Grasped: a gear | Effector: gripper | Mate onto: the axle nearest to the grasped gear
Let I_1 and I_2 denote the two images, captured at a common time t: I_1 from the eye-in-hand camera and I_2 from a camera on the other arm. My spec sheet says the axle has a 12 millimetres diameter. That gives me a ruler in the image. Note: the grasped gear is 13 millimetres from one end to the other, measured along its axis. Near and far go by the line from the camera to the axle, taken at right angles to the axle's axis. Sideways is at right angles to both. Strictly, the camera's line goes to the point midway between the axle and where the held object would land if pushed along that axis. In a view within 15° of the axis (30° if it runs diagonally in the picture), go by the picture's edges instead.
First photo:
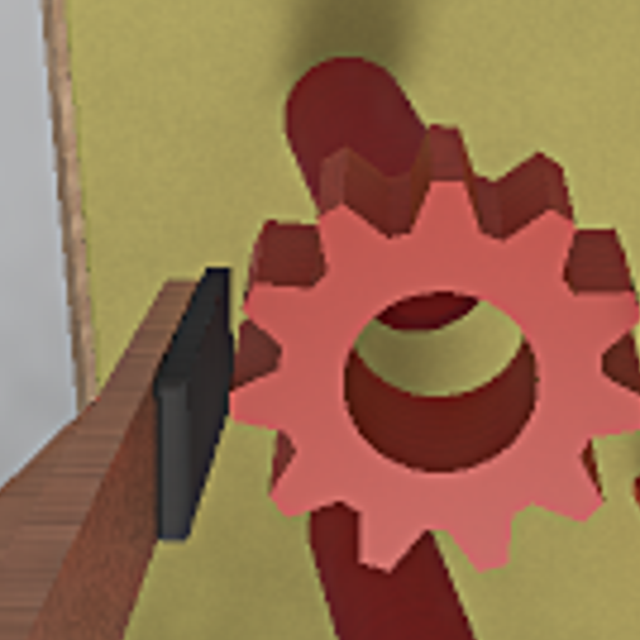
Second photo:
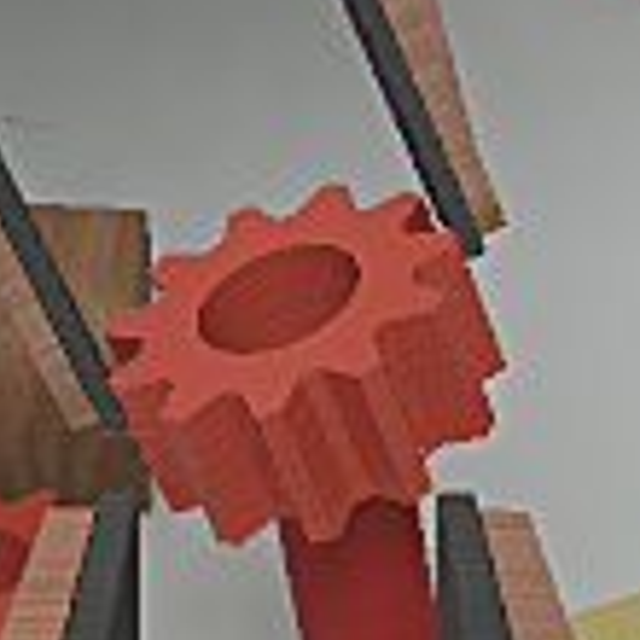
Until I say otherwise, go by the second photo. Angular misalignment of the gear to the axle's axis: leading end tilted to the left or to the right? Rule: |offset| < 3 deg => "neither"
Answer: right
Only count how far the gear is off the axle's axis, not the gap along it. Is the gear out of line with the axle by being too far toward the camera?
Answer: Yes
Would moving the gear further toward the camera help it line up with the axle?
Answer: No
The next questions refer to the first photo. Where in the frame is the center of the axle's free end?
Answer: [427, 271]
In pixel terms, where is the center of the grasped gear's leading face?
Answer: [437, 312]
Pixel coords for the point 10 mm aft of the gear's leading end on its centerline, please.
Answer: [440, 366]
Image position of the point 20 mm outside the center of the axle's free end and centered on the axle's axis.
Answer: [483, 377]
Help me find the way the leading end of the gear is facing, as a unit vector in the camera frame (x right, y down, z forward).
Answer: [-0.03, -0.25, 0.97]
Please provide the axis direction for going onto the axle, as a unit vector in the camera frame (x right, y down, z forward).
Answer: [-0.21, -0.25, 0.94]
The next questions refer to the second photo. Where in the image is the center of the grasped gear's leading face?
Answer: [331, 420]
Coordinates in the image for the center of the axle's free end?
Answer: [336, 455]
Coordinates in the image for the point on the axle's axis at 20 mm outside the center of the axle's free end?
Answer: [298, 252]
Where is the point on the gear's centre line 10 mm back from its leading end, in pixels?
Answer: [290, 326]
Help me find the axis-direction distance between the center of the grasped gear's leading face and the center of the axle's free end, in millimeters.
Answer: 4.6 mm
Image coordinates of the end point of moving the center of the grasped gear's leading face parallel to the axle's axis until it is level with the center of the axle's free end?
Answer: [340, 466]
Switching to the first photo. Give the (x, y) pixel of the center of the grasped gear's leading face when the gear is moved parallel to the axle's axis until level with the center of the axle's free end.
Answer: [425, 289]
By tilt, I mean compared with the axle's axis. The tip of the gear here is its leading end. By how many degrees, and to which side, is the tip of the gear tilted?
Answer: 9.2° to the right
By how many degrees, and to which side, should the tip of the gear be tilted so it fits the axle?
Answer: 9.2° to the left
